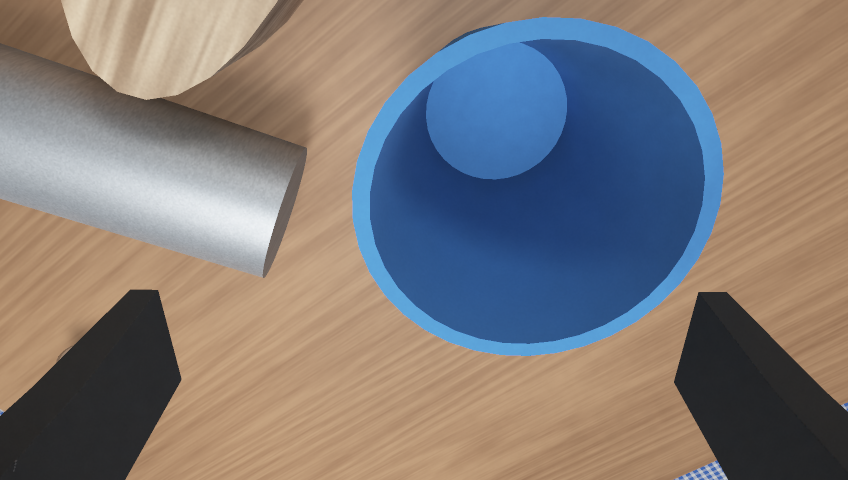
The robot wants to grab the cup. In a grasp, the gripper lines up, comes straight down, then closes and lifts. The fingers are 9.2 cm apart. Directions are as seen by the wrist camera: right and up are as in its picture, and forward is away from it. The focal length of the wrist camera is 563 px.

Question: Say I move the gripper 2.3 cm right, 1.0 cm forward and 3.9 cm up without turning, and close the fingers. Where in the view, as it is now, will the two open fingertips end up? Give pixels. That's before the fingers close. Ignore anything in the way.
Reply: [308, 128] and [778, 129]

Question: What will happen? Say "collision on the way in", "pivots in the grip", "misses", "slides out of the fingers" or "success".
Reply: success

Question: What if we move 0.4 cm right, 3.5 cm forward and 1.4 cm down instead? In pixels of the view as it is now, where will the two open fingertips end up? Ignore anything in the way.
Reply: [250, 372] and [634, 374]

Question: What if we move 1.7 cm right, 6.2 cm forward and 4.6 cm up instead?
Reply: [324, 141] and [642, 142]

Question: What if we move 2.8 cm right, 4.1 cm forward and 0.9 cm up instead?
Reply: [357, 273] and [722, 275]
